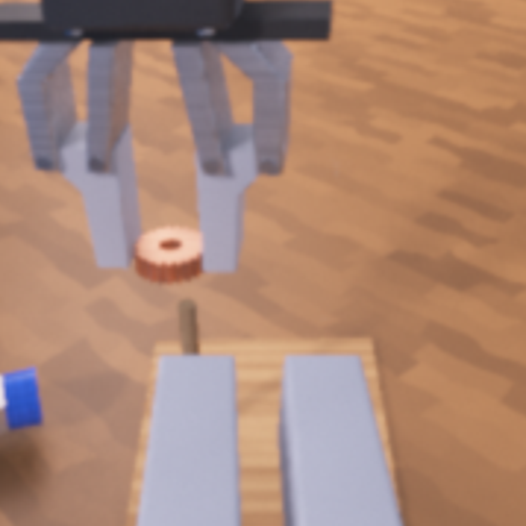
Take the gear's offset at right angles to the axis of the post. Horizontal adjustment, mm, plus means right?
3.5 mm
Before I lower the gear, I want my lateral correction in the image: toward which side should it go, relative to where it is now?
The right.
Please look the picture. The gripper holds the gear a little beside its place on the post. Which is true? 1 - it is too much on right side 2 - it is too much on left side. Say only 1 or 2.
2
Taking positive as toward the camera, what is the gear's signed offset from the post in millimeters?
-3.1 mm
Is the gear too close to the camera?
No.
